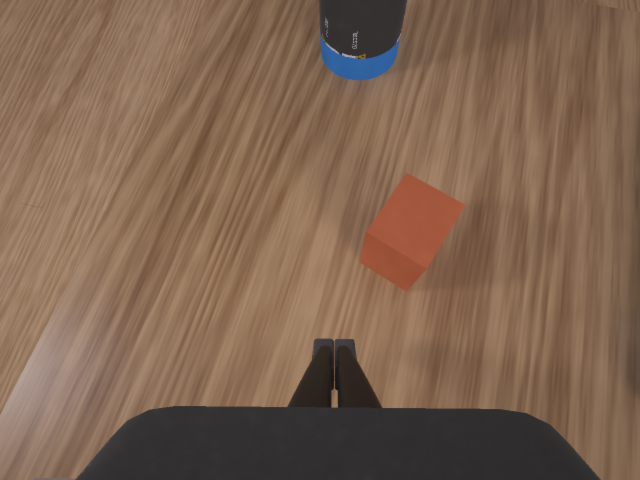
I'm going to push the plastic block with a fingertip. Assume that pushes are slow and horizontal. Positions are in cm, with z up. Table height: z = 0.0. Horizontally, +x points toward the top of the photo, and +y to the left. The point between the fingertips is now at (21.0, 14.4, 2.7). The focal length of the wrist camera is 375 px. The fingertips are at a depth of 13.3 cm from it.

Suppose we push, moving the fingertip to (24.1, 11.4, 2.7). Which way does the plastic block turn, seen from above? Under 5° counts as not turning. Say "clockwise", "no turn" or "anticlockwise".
anticlockwise
